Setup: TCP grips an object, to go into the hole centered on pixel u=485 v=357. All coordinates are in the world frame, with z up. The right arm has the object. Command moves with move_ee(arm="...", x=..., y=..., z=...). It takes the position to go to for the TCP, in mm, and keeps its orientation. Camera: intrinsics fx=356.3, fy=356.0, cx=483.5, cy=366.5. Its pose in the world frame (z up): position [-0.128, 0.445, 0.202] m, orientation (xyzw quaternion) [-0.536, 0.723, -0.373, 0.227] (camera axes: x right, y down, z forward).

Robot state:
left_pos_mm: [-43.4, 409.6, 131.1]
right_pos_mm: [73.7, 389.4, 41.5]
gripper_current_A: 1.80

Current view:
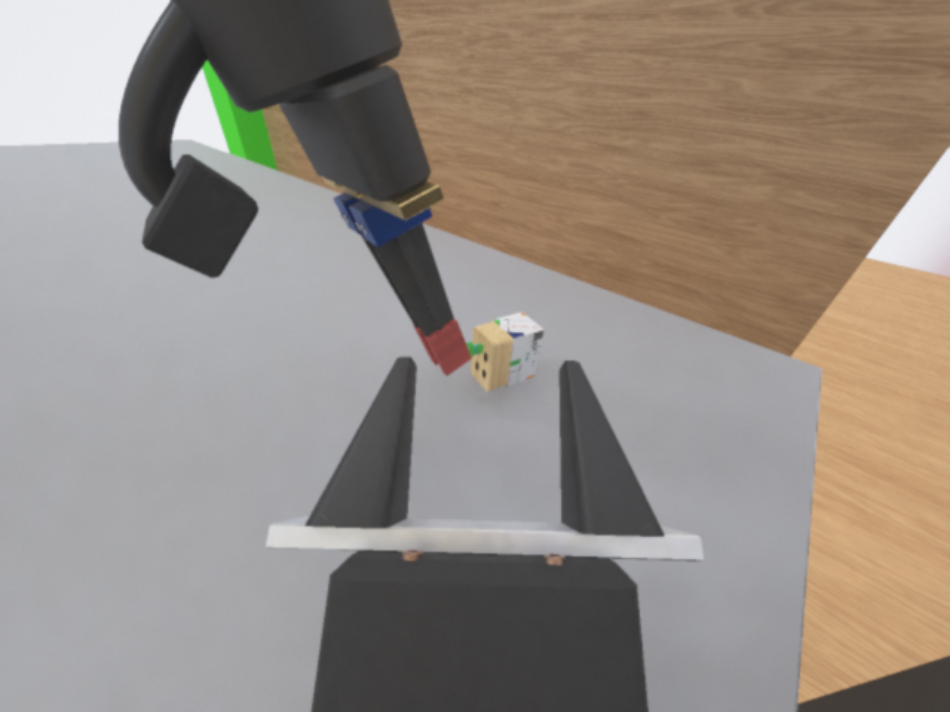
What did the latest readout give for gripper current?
1.80 A

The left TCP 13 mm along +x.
move_ee(arm="left", x=-30.4, y=409.6, z=131.1)
